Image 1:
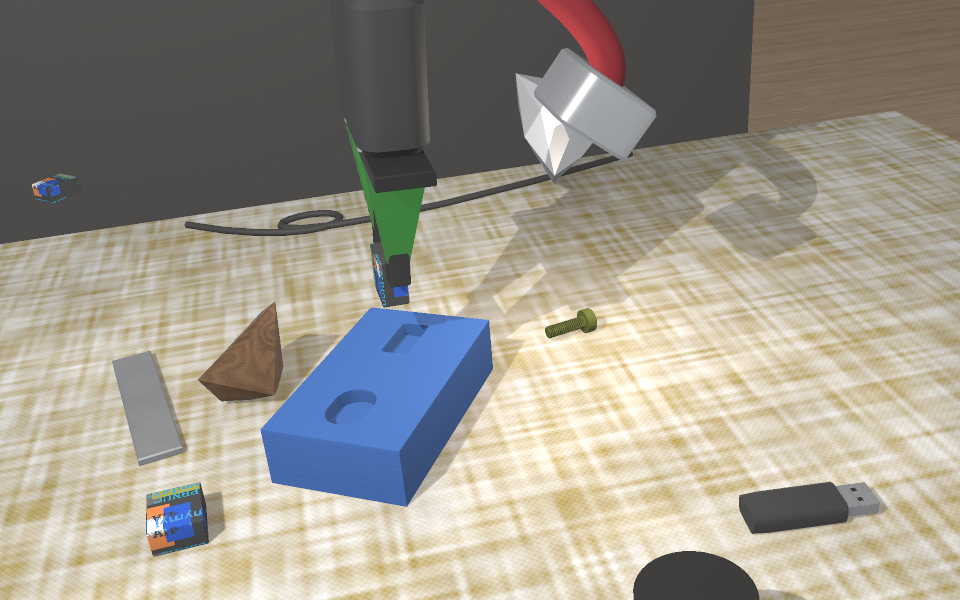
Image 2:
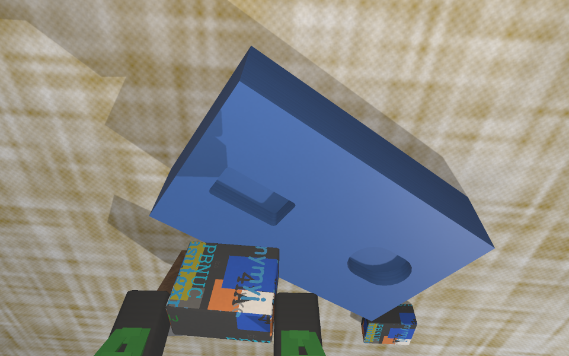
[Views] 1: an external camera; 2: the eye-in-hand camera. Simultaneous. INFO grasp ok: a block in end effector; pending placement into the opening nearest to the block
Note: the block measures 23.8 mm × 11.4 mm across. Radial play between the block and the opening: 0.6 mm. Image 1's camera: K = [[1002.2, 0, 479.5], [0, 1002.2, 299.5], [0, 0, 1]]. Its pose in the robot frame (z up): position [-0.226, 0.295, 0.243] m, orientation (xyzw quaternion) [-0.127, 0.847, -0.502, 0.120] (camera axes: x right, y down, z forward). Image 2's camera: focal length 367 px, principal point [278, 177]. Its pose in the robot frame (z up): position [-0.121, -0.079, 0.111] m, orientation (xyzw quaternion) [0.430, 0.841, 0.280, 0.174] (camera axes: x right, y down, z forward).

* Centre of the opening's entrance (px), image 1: [405, 338]
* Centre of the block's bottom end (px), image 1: [391, 294]
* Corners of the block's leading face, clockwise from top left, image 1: [374, 285], [400, 281], [410, 303], [383, 308]
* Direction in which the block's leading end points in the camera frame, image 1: [0.06, 0.90, 0.43]
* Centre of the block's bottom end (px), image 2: [235, 258]
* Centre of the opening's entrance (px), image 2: [252, 198]
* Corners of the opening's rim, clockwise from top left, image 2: [227, 165], [297, 204], [274, 227], [207, 192]
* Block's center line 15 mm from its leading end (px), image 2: [224, 306]
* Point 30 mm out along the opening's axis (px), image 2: [239, 279]
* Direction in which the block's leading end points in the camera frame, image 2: [0.09, -0.60, 0.80]
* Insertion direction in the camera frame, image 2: [0.05, -0.62, 0.78]
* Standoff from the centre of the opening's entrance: 21 mm
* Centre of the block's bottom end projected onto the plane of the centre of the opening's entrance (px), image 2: [245, 205]
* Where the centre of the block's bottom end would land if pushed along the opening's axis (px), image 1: [397, 337]
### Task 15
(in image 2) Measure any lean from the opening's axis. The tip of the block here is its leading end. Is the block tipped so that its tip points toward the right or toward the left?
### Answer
Its tip points toward the right.
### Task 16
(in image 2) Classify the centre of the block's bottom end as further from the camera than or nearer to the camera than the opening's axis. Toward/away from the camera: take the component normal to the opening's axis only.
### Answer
Further
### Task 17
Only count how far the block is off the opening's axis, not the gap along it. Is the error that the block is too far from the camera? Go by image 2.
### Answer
Yes
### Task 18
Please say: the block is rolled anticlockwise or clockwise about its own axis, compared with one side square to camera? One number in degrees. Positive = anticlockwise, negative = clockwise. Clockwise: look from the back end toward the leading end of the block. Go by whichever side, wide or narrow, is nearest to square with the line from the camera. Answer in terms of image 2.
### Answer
12
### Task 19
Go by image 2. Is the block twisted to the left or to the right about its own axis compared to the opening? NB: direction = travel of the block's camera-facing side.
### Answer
Left
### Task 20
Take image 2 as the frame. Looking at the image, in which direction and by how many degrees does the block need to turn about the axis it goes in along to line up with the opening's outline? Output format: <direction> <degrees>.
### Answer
clockwise 34
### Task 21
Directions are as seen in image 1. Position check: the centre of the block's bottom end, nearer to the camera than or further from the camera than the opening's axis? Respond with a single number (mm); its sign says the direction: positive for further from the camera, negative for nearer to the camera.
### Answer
2
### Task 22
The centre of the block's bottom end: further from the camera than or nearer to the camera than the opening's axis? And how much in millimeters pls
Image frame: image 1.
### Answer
2 mm further
